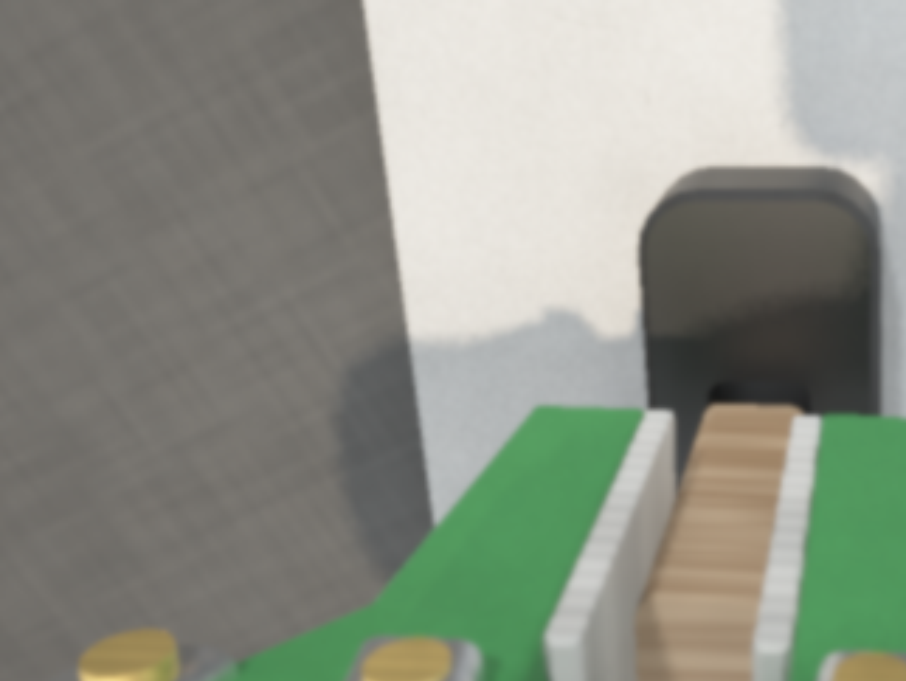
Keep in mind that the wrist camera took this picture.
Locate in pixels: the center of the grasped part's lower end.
(755, 451)

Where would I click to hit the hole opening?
(760, 429)

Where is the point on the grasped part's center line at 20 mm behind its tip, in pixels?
(732, 547)

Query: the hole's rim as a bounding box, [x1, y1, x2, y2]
[706, 381, 812, 476]

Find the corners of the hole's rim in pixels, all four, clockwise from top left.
(706, 381), (810, 381), (812, 476), (711, 475)

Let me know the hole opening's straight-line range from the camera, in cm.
13.6 cm

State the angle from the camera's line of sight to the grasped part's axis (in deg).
26

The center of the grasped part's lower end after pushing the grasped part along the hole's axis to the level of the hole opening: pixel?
(760, 426)

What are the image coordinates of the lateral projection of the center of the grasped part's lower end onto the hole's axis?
(754, 454)

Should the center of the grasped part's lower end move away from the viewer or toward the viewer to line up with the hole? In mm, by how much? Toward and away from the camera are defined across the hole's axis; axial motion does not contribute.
0.3 mm away

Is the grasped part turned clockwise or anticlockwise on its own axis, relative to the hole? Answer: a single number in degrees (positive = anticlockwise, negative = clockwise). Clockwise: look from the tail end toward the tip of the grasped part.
-2

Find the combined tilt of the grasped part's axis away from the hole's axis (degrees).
0
